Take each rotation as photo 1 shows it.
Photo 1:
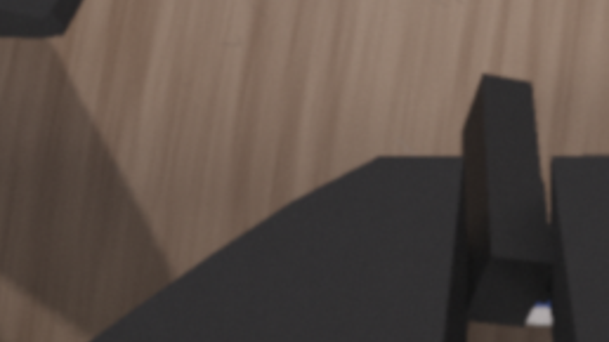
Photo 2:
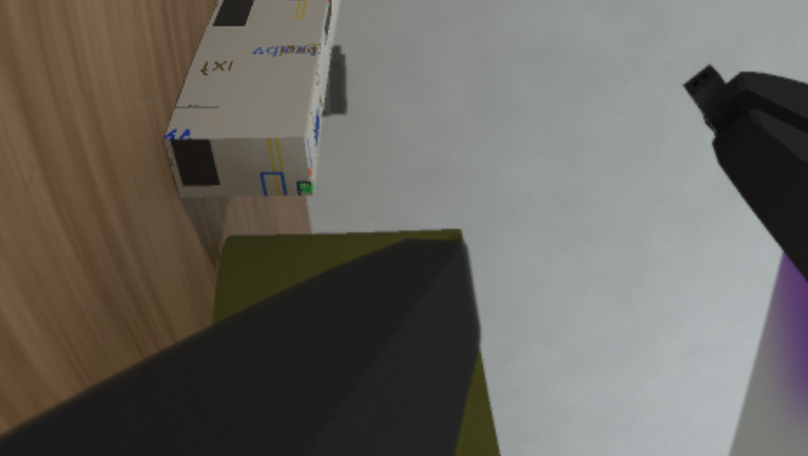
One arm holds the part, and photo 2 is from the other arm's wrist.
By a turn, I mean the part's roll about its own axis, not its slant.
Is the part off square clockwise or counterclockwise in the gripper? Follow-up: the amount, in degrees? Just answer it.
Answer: Clockwise, 16.2 degrees
